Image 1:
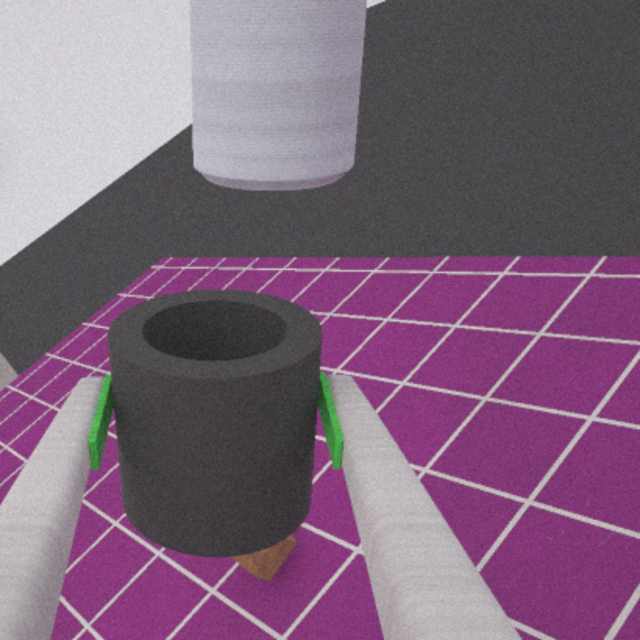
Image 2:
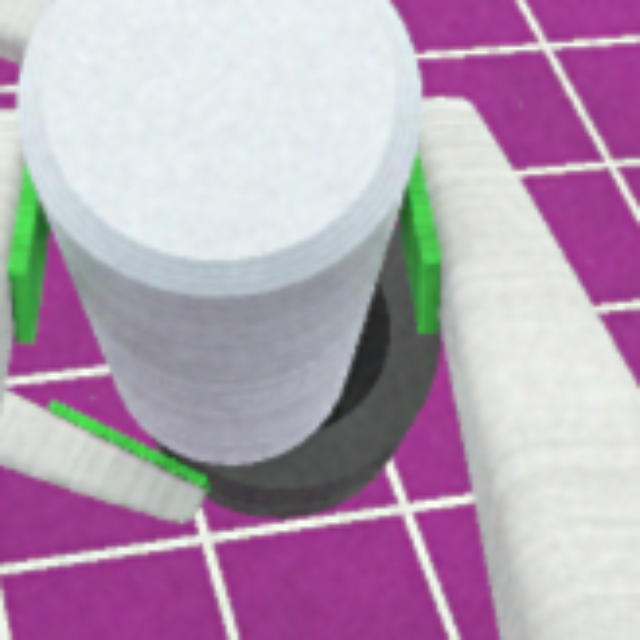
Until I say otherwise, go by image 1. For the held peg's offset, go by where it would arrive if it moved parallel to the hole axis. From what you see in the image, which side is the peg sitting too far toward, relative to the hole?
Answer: The right

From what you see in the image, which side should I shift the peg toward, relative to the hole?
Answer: The left

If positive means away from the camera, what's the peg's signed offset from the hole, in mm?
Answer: -1.9 mm
